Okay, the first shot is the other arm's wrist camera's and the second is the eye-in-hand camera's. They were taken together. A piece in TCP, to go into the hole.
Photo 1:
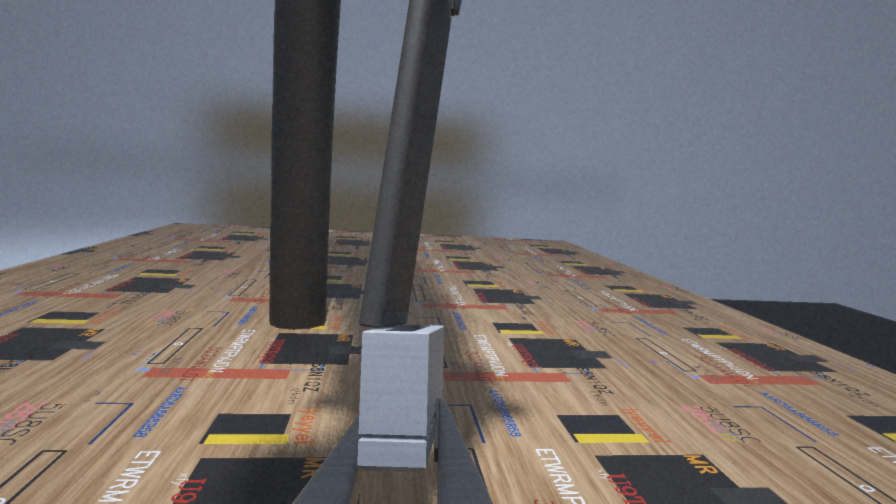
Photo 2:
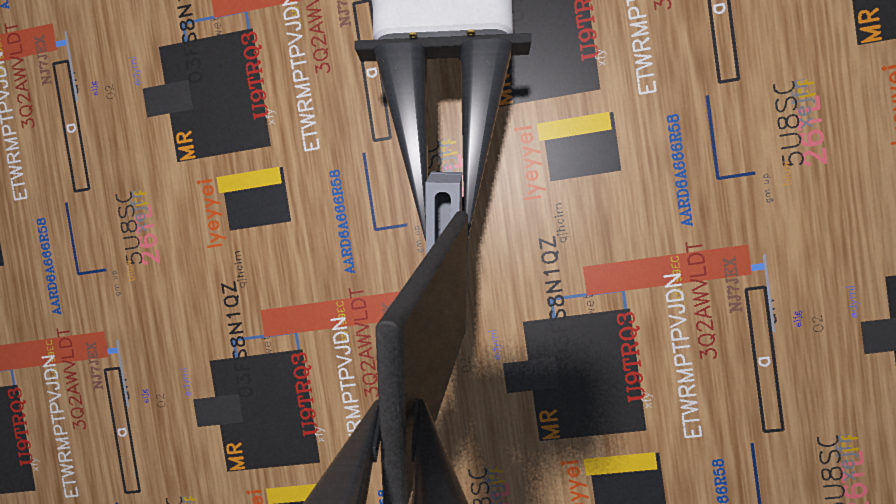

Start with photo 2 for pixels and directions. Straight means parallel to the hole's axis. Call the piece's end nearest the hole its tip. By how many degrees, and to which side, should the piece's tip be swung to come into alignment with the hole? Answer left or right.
6.8 degrees, left
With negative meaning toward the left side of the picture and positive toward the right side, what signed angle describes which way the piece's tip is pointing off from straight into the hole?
+6.8°
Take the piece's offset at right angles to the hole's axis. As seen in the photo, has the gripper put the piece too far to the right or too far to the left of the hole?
It has put it too far to the right.
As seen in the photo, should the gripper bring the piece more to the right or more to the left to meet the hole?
It should bring it more to the left.
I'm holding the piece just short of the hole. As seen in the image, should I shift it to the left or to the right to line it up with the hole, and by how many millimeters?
To the left, 11.4 mm
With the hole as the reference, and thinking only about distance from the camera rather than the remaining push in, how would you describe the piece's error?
Further from the camera than the target
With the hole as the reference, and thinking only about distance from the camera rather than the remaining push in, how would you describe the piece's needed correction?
Closer to the camera
